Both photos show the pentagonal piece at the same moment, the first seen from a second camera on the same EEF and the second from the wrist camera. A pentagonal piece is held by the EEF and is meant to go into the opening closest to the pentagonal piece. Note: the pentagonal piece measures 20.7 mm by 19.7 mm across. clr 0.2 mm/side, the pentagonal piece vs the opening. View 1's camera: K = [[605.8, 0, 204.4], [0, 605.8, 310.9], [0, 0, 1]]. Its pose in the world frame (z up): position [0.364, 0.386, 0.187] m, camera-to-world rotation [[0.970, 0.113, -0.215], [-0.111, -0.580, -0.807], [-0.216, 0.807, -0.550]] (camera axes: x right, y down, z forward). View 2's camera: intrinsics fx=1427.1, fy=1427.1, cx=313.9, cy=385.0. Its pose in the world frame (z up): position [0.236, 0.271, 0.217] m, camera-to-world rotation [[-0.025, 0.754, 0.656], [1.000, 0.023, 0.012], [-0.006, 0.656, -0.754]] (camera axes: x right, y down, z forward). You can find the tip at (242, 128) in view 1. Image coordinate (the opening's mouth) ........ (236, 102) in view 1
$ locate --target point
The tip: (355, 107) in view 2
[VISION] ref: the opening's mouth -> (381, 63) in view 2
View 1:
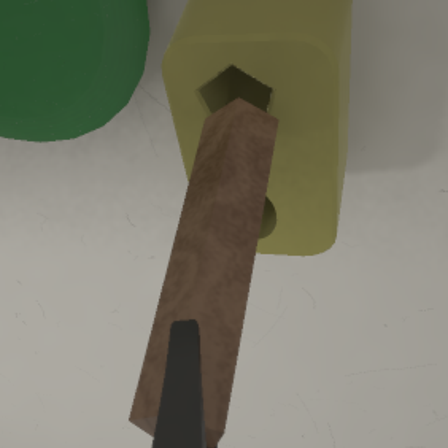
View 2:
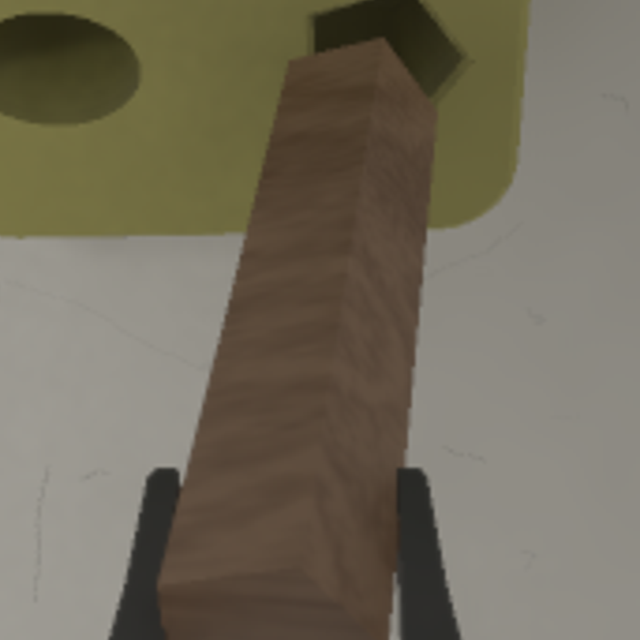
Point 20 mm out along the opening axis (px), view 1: (221, 149)
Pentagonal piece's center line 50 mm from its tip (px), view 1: (211, 278)
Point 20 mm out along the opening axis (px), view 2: (386, 142)
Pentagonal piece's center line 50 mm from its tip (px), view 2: (313, 351)
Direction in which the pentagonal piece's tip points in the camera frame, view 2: [0.11, -0.67, 0.74]
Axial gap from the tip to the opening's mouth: 6.6 mm
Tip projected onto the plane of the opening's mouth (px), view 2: (354, 82)
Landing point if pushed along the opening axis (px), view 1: (246, 113)
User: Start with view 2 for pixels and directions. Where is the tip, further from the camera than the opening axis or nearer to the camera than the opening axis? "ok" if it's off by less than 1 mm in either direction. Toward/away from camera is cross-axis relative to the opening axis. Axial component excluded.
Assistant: Further
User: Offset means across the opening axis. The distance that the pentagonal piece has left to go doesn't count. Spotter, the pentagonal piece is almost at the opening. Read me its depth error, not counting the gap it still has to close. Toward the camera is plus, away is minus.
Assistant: -2.6 mm
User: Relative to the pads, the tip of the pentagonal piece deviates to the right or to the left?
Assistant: Right
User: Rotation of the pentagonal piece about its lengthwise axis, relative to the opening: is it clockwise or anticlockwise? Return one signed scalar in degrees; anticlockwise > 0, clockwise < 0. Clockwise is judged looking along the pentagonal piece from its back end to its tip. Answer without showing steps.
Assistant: -2
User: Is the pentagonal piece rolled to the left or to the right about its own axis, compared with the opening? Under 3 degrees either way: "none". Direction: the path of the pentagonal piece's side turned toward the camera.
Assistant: none
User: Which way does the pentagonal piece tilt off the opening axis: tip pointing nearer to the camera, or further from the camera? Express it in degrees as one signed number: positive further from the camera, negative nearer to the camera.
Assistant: -1
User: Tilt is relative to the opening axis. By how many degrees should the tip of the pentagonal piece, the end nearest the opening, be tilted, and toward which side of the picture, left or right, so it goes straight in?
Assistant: 6° to the left
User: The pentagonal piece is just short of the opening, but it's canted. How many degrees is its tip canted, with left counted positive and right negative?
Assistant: -6°
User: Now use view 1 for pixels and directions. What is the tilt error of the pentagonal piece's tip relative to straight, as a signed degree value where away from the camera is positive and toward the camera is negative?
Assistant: -5°
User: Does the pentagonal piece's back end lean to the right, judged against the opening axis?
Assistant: Yes
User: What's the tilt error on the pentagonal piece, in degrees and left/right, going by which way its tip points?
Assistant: 3° left
